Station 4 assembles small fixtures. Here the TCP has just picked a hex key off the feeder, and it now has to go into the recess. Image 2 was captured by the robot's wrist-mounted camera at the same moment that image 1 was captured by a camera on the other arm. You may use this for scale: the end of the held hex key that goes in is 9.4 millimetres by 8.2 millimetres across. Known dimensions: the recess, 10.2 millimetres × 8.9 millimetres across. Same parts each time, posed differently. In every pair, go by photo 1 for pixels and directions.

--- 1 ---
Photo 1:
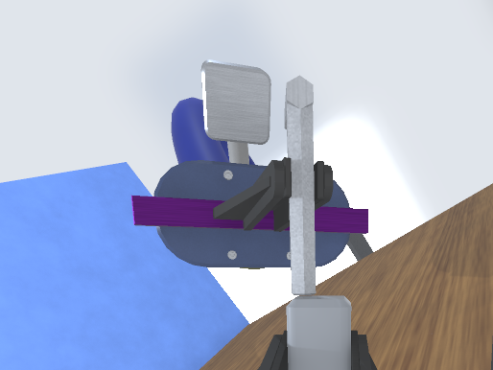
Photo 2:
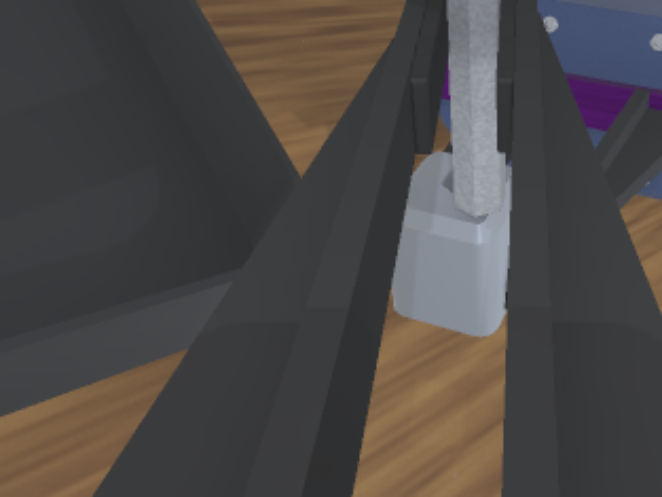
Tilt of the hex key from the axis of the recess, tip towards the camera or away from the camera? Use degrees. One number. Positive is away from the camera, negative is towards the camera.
0.3
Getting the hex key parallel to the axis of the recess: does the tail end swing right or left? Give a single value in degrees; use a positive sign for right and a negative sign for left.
0.1
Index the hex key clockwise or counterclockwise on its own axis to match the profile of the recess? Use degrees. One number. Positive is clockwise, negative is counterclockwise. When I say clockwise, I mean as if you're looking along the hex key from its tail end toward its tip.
10.2
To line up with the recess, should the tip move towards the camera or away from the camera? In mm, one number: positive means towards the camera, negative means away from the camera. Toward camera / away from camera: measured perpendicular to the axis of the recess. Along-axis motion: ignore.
6.2
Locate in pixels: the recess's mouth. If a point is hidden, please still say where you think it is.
(316, 297)

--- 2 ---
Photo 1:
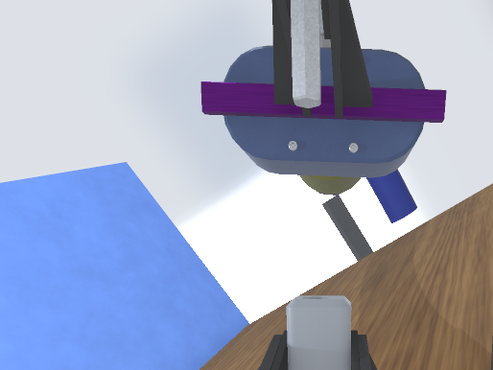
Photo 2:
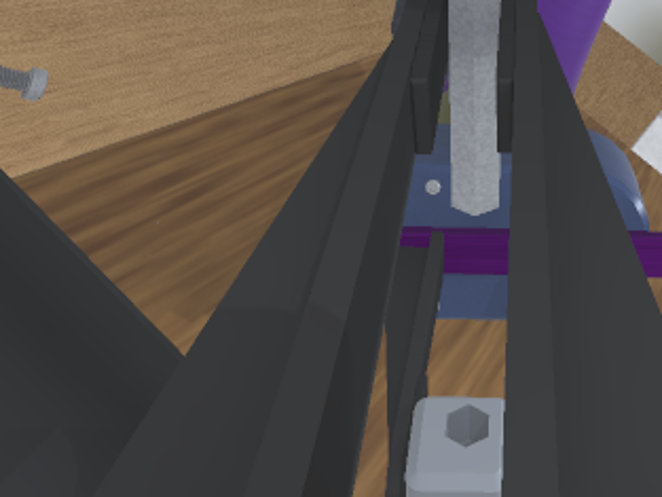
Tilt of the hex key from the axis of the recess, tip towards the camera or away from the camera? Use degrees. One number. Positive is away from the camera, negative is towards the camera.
0.0
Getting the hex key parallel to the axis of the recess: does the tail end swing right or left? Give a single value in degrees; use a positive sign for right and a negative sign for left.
0.0
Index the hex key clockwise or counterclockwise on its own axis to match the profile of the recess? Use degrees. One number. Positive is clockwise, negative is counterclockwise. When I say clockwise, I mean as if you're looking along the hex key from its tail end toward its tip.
0.0
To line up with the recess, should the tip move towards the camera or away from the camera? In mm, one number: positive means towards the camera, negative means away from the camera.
-0.1
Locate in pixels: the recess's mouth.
(316, 297)

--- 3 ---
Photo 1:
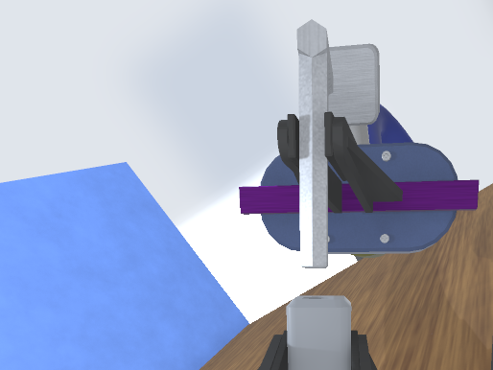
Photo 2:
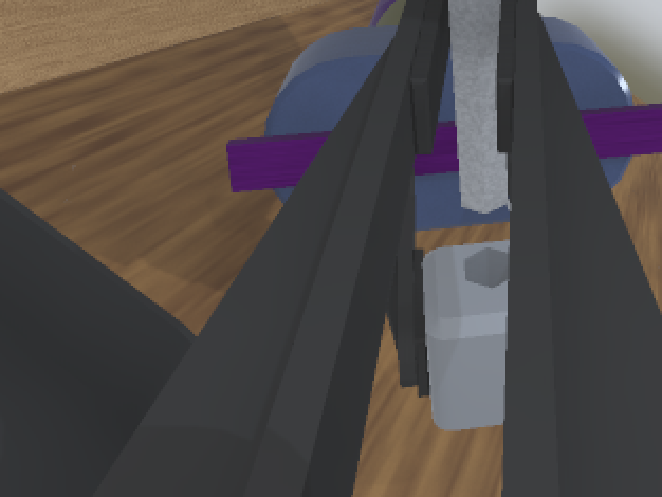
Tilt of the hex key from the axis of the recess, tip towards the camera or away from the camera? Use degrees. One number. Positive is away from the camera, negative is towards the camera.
-1.5
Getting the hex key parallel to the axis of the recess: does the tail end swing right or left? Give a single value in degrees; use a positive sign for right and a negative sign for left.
-0.8
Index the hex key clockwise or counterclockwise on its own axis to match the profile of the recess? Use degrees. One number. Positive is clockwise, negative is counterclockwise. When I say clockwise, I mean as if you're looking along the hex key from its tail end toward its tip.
-2.3
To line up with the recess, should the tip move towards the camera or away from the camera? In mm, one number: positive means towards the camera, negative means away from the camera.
-6.6
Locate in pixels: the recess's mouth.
(316, 297)

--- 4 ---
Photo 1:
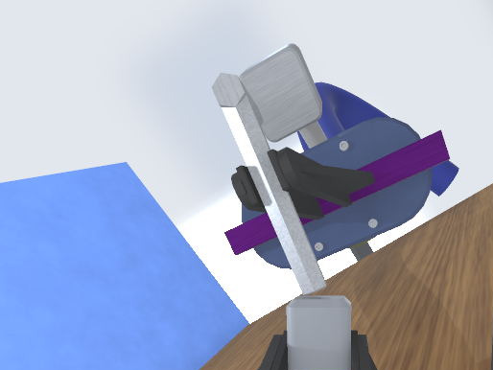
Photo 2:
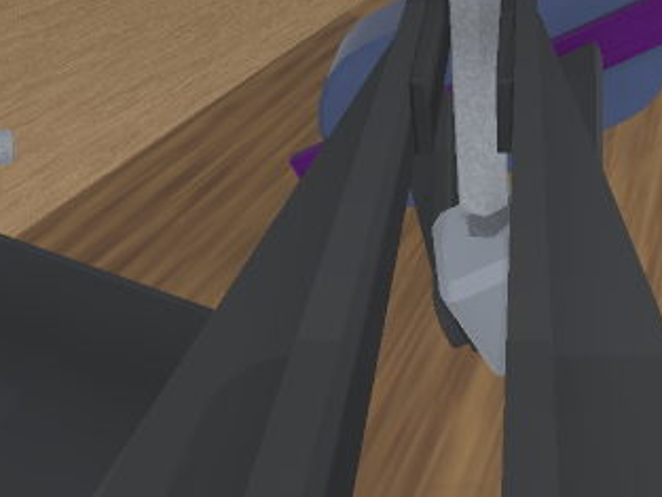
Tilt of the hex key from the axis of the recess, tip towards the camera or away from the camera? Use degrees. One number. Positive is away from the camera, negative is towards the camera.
0.8
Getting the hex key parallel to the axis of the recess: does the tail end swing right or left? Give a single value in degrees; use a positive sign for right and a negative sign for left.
22.4
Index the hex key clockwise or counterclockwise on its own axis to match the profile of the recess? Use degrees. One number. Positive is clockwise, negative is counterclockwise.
-0.8
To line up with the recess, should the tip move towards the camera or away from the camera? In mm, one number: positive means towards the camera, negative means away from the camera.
-1.7
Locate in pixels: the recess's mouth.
(316, 297)
